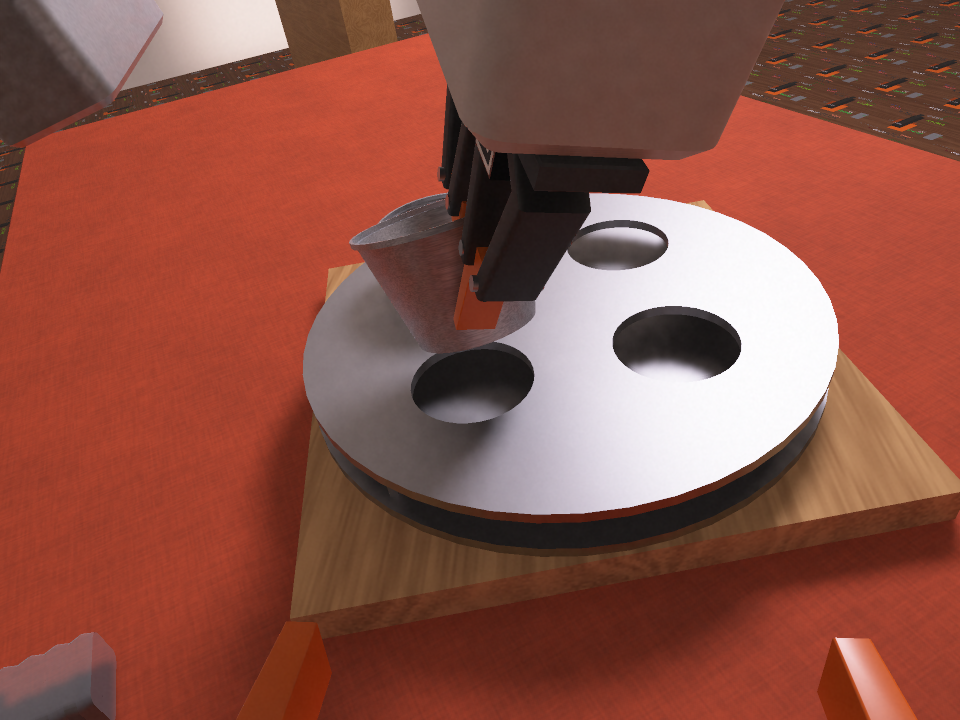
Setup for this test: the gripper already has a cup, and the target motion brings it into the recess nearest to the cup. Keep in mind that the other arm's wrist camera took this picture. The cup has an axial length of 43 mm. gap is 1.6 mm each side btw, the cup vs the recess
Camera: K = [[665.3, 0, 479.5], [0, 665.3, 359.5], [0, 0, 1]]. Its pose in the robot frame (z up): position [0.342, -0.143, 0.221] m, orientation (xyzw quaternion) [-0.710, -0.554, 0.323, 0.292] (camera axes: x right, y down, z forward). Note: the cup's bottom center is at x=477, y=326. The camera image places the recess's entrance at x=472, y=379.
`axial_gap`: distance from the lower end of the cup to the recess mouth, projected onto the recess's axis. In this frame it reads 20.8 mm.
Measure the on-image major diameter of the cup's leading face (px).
121

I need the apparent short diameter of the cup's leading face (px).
36

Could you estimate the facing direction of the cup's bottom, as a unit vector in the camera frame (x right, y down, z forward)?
[0.29, 0.89, 0.34]

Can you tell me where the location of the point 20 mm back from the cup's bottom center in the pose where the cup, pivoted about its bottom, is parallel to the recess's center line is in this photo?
x=469, y=280

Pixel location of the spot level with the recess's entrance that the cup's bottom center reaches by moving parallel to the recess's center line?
x=484, y=370

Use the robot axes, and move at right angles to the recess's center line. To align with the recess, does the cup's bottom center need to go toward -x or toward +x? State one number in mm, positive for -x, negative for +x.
-3.6

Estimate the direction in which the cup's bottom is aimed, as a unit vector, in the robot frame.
[0.32, 0.11, -0.94]

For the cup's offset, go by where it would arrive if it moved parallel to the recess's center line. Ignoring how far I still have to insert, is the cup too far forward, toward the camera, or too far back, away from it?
It's too far back.

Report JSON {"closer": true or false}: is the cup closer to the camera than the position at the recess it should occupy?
{"closer": false}

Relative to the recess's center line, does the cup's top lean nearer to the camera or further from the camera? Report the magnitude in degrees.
18.3° further

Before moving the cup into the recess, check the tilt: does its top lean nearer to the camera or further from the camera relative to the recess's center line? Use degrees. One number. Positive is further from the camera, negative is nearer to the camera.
18.3

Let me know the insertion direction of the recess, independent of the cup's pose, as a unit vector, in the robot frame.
[0.00, 0.00, -1.00]

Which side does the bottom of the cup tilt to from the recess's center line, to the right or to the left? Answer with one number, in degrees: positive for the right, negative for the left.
7.5

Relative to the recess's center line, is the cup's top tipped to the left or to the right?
left
